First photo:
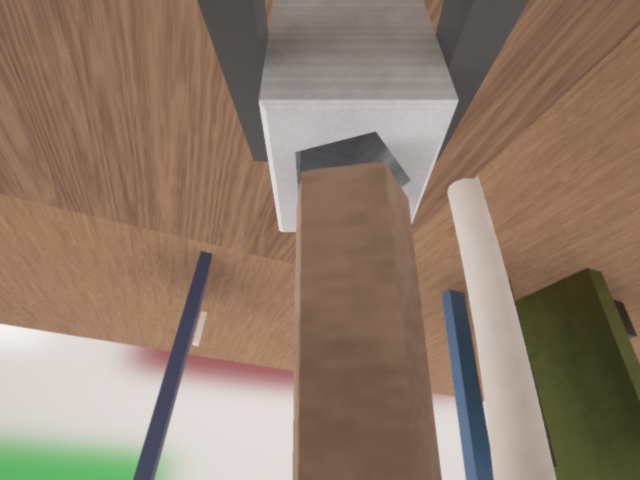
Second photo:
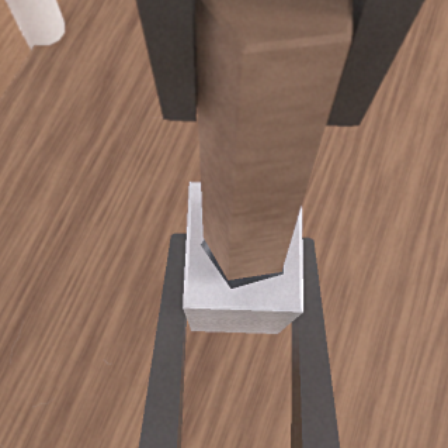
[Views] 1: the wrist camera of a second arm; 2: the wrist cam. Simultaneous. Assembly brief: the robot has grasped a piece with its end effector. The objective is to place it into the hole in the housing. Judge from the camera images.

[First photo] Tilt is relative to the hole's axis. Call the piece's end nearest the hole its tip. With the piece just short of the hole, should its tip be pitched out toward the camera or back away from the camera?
Back away from the camera
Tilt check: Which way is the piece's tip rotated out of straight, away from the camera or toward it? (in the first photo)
The tip is rotated 10.8° toward the camera.
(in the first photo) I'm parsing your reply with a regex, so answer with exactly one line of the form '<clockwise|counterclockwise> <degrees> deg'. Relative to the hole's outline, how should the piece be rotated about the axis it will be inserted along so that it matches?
counterclockwise 6.5 deg
